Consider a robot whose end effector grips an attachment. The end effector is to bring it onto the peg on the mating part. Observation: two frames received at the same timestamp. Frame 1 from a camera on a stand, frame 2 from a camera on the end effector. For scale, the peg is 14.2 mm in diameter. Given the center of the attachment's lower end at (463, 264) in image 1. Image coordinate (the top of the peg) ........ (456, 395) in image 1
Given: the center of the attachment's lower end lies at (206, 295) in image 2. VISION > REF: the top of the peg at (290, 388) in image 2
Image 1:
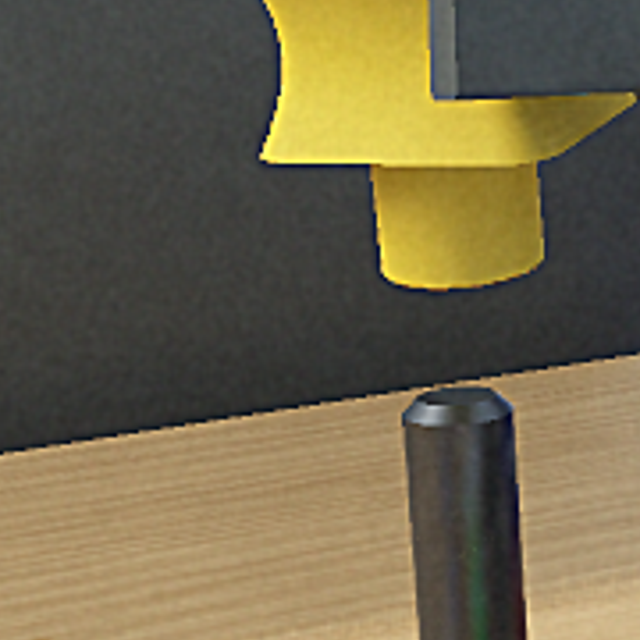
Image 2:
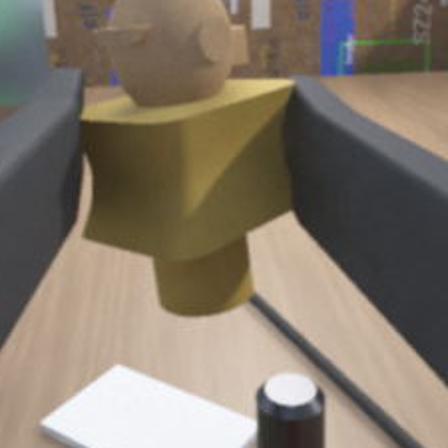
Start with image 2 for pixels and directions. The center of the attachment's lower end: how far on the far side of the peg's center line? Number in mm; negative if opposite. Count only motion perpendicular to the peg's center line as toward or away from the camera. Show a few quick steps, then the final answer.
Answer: Image 2: lower end at (206, 295), peg at (290, 388)
Image 1: lower end at (463, 264), peg at (456, 395)
Let g be the gap along the axis, d the offset away from image 2's camera, and s the offset to the right in image 2
s ≈ -16.3 mm
In image 2 it looks 16.8 mm out along the axis: 0.81 g + 0.58 d + 0.04 s = 16.8
In image 1 it looks 1.9 mm across the axis (right is positive): -0.97 d - 0.25 s = 1.9
Solving: g = 19.9 mm, d = 2.2 mm
Answer: 2.2
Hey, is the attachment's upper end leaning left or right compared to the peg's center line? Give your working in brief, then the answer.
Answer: Lower end at (206, 295)
50 mm back along its center line: (170, 42)
If it were straight, that would be at (196, 42)
The difference has a component of 28.0 px left
At about 5.56 px/mm, that's 28.0 / 5.56 = 5.0 mm
Its upper end leans asin(5.0 / 50) = 6° that way, so its lower end points right
Answer: left
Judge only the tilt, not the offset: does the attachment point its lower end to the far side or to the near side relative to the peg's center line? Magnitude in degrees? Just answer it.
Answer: 4 degrees to the near side
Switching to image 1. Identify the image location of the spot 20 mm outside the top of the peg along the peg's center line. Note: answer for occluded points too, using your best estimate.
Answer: (446, 240)
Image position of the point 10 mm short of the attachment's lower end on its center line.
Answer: (455, 181)
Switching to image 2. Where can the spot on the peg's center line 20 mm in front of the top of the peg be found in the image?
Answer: (290, 299)
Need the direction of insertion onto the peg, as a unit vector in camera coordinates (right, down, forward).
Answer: [0.03, 0.96, 0.28]
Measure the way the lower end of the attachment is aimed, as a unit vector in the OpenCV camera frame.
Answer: [0.13, 0.97, 0.22]
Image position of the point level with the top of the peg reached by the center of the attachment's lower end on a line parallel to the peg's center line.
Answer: (209, 382)
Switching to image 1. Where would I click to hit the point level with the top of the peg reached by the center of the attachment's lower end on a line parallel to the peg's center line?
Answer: (474, 427)
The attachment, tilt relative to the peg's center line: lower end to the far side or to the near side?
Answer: far side
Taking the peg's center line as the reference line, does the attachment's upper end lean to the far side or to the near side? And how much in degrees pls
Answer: 6 degrees to the near side
